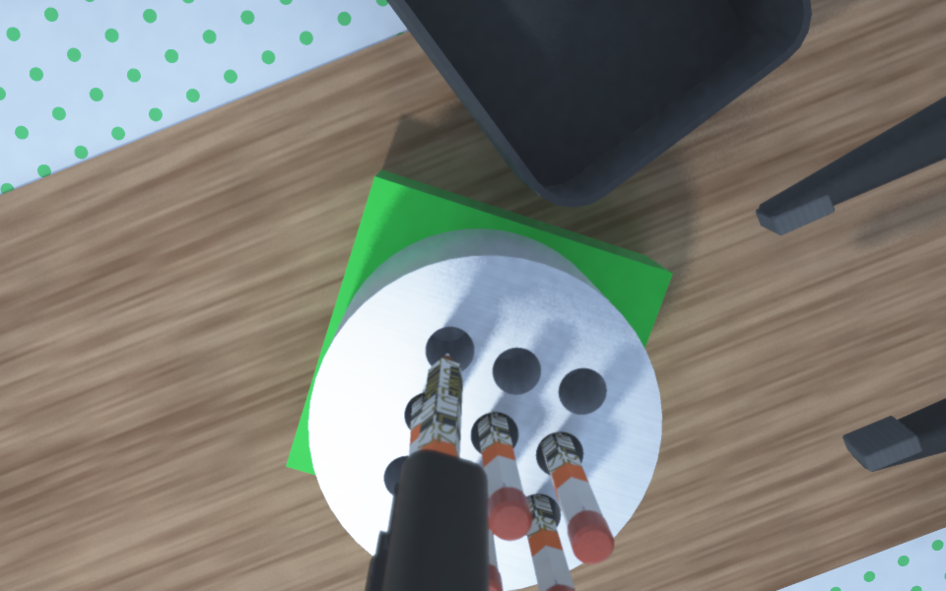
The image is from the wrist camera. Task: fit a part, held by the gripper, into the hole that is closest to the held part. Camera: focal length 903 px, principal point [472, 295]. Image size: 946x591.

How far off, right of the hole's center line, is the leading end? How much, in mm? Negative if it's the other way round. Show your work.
Leading end at [447, 355], hole at [449, 350]
Gap along the axis ≈ 2.4 mm
Pushed straight in, it lands at [447, 353]
Its miss has a component of 2.7 px left
Scale that way ≈ 3.46 px/mm
Offset = 2.7 / 3.46 = 0.8 mm
=> -0.8
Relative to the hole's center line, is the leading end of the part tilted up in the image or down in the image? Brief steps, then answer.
Leading end at [447, 355]
50 mm back along its center line: [440, 440]
If it were straight, that would be at [450, 410]
The difference has a component of 30.5 px down in the image
At about 4.08 px/mm, that's 30.5 / 4.08 = 7.5 mm
Its back end leans asin(7.5 / 50) = 9° that way, so its leading end points up in the image
=> up
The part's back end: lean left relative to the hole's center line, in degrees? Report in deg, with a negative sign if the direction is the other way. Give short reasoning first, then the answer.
Leading end at [447, 355]
50 mm back along its center line: [440, 440]
If it were straight, that would be at [450, 410]
The difference has a component of 10.3 px left
At about 4.28 px/mm, that's 10.3 / 4.28 = 2.4 mm
Its back end leans asin(2.4 / 50) = 3° that way, so its leading end points right
=> 3
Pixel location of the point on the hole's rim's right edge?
[474, 350]
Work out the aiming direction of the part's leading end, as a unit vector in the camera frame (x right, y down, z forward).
[0.01, -0.34, 0.94]
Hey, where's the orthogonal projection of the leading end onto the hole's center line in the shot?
[450, 352]
